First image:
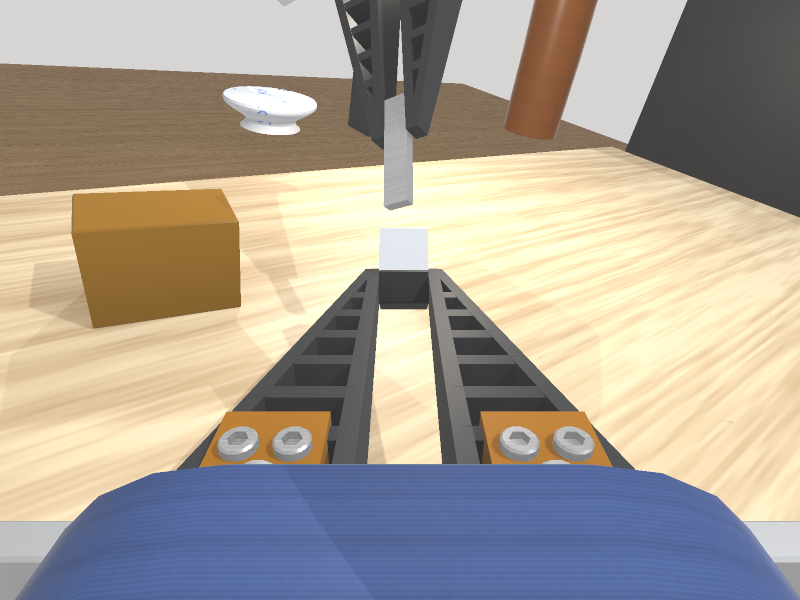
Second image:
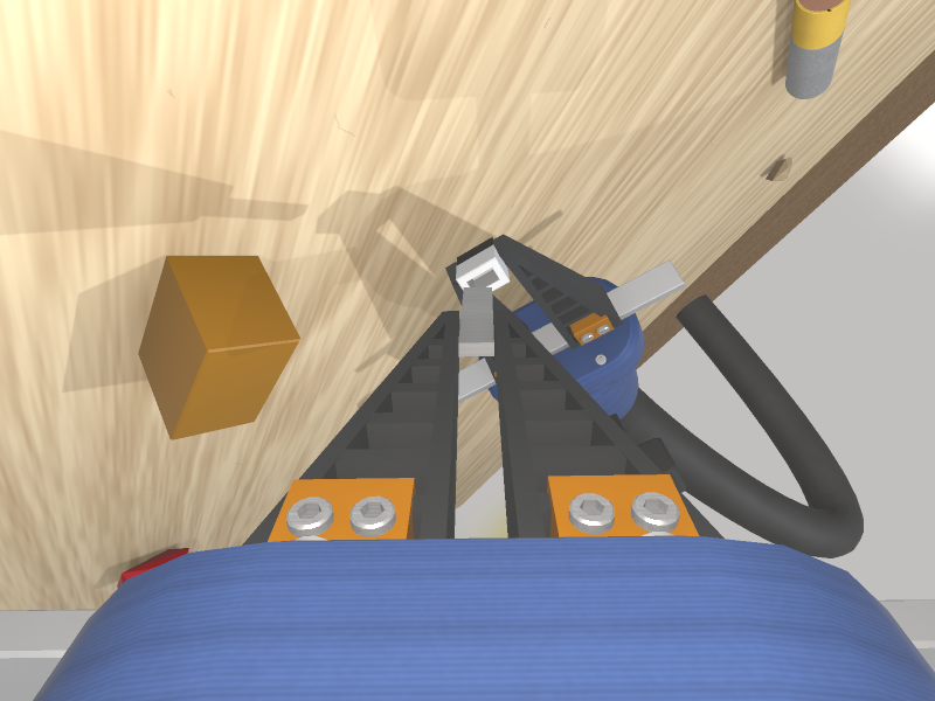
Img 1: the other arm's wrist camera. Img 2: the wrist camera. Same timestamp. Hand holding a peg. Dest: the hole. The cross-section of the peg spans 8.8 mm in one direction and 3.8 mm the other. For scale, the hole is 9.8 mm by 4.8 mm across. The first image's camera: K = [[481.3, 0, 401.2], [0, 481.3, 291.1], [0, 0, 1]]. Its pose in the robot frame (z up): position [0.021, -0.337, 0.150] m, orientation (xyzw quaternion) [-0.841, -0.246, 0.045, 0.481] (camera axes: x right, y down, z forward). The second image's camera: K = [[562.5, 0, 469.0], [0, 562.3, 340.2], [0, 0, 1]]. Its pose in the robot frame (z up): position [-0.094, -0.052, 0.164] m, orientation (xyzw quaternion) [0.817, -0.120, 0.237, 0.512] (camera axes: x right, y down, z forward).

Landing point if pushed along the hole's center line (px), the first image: (398, 233)
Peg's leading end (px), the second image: (477, 293)
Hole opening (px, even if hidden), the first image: (403, 232)
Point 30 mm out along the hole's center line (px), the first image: (403, 148)
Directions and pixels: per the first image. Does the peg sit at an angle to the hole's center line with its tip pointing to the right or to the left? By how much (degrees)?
0 degrees
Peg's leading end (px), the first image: (398, 205)
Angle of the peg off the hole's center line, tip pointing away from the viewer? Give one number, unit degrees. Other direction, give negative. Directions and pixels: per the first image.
-2
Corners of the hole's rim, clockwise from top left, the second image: (466, 282), (492, 267), (499, 279), (473, 294)
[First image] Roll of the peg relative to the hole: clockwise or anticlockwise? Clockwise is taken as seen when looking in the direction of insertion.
Clockwise
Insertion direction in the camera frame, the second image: [0.00, -0.45, 0.89]
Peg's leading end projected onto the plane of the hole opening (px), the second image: (477, 282)
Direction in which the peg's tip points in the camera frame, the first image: [0.00, 0.96, -0.28]
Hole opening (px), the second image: (482, 281)
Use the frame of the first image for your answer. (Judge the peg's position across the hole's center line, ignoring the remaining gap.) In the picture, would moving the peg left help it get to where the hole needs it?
No
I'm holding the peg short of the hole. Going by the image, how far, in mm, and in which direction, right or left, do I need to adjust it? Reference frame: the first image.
2 mm, right
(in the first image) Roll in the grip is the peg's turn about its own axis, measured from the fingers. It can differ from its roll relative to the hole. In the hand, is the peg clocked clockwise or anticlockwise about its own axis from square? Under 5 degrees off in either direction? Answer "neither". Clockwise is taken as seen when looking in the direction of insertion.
neither
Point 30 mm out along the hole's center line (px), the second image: (485, 318)
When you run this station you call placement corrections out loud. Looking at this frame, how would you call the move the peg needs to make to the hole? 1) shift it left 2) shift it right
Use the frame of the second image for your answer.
2
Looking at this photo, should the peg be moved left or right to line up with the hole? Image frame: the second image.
It should be moved right.
